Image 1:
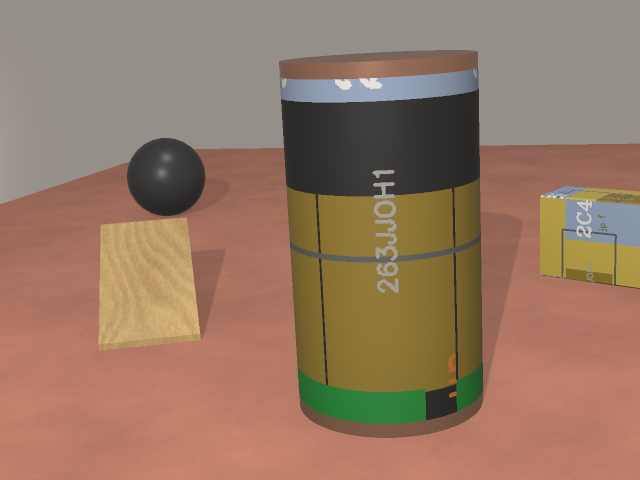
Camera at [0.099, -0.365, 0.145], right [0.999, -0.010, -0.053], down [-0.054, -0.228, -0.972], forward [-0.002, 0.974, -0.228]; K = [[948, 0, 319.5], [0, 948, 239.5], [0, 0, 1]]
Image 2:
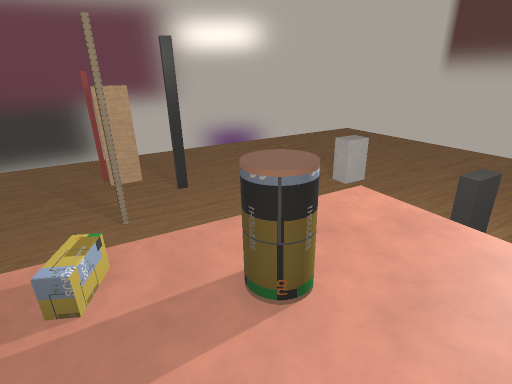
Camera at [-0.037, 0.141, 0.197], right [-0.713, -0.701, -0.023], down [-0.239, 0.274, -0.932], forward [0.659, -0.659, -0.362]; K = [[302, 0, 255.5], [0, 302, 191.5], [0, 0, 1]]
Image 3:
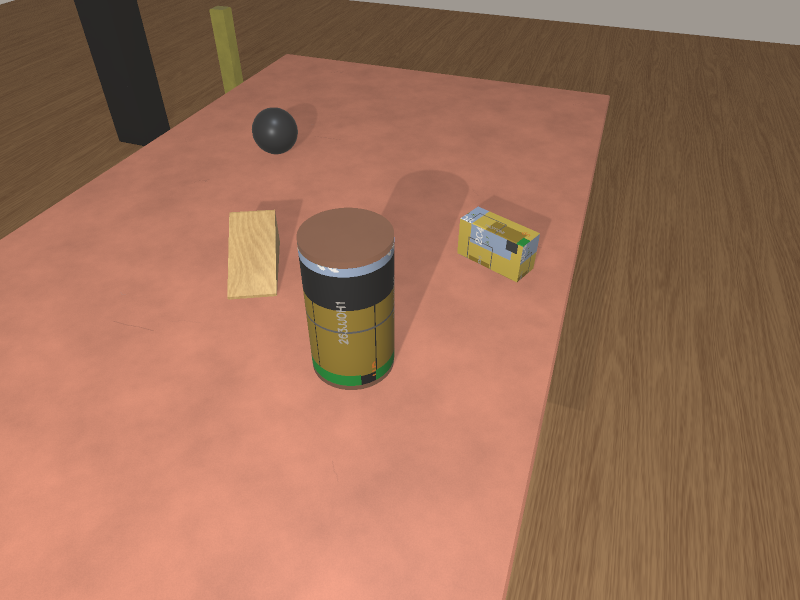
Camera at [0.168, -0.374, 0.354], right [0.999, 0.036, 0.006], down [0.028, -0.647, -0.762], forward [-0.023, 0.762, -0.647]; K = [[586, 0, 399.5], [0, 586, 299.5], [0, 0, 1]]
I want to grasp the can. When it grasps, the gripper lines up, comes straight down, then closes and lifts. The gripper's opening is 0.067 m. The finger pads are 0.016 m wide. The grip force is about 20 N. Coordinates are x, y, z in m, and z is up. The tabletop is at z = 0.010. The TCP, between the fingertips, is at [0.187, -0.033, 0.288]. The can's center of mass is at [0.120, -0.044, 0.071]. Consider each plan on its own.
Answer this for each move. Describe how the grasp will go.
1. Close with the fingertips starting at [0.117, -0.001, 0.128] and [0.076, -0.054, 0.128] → It slips out as the fingers close.
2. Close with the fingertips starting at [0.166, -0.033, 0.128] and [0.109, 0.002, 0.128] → It slips out as the fingers close.
